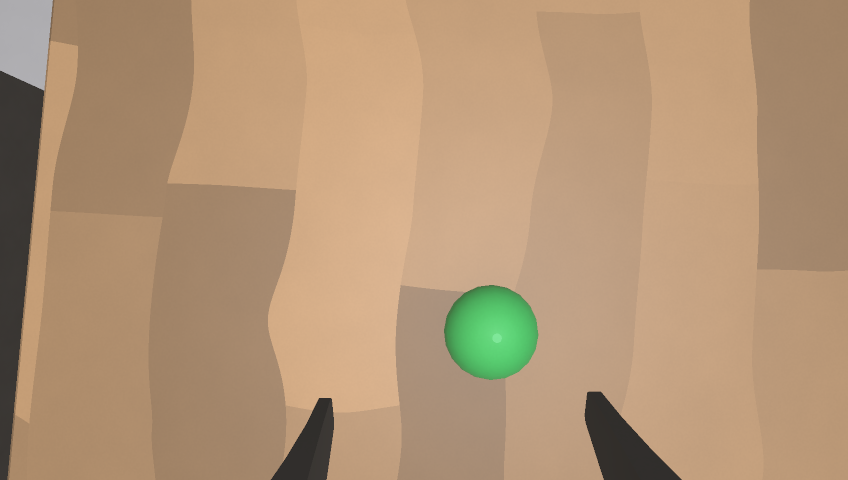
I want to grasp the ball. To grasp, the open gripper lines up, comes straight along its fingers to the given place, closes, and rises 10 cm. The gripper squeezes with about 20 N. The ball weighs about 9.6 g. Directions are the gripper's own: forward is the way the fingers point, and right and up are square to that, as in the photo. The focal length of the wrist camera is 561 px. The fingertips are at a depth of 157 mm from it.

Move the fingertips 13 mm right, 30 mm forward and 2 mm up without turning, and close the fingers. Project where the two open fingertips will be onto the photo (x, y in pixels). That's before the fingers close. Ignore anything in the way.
(384, 342) and (599, 337)

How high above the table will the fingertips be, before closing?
19 mm

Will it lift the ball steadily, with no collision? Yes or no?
Yes
